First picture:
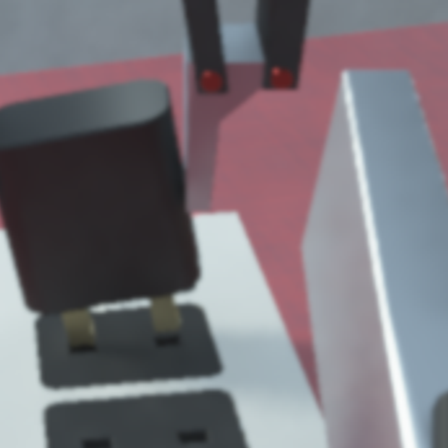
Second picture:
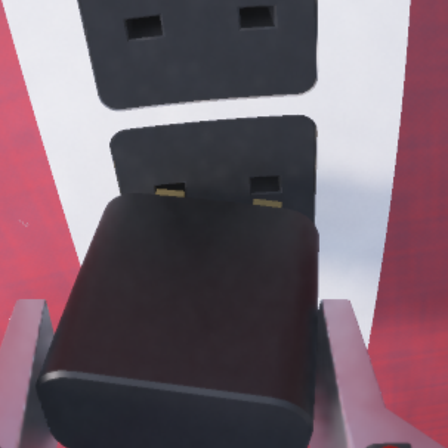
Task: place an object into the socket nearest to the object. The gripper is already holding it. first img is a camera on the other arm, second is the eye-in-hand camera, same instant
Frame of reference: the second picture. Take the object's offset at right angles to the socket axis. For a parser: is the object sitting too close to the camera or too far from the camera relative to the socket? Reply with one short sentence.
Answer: It is too far from the camera.
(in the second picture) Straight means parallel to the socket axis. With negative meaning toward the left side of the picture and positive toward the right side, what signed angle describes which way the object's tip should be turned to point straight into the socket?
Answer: -9°
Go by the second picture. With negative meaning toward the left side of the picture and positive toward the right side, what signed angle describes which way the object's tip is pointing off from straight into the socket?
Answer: +9°
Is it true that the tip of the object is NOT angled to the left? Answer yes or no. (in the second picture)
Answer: yes
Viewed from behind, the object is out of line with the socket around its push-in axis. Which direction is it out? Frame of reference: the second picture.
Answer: Clockwise
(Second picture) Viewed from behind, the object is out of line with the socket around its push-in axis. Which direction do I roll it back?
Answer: Counterclockwise
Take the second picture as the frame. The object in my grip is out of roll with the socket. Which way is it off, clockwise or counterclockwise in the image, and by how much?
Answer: Clockwise, by 7°.
